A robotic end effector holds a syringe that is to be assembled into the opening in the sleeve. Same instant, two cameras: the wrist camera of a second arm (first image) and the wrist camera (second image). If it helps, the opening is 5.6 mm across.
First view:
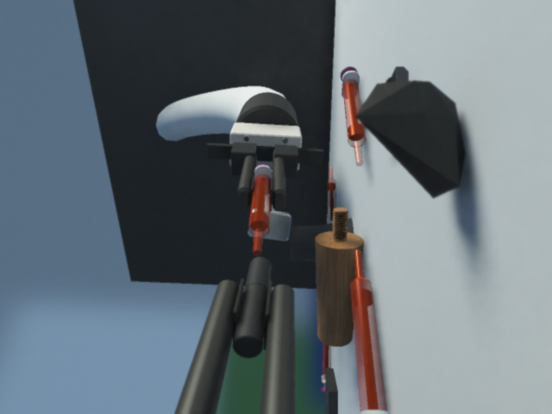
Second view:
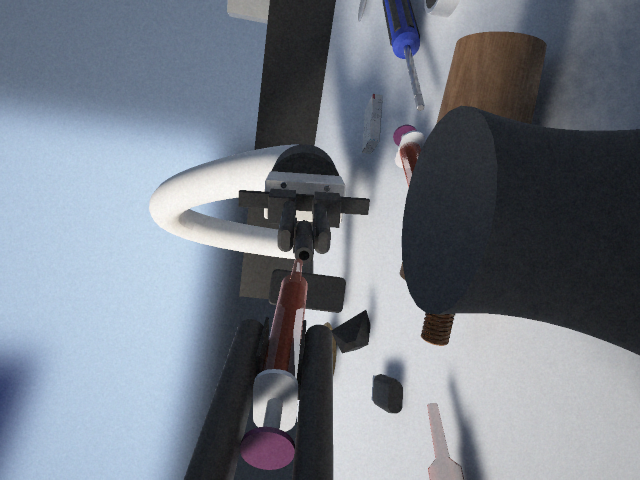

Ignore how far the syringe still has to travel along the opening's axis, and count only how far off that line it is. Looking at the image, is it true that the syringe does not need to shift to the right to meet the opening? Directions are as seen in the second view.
No
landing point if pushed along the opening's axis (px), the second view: (298, 253)
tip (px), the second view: (298, 262)
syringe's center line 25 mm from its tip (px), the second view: (293, 289)
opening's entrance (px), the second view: (304, 255)
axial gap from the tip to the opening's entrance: 11.9 mm
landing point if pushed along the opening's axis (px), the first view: (254, 267)
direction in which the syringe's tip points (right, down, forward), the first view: [0.00, 0.48, -0.88]
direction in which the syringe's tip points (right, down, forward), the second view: [0.03, -0.41, 0.91]
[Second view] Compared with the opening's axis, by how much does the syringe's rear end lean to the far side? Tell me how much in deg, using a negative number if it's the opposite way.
5
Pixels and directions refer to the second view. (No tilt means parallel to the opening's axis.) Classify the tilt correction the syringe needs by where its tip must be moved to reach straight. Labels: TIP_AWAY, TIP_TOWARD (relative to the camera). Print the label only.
TIP_AWAY
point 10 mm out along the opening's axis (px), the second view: (304, 263)
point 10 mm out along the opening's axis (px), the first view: (262, 254)
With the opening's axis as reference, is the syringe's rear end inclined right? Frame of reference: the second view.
no
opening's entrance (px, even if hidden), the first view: (260, 265)
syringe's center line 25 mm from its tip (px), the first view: (259, 226)
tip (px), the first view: (257, 253)
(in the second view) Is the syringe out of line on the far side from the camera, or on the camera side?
On the camera side, 1.1 mm.
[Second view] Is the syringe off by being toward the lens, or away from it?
Toward the lens, 1.1 mm.
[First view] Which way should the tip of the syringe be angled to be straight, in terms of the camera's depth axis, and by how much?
Toward the camera, 5°
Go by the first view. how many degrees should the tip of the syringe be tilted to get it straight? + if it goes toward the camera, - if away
+5°
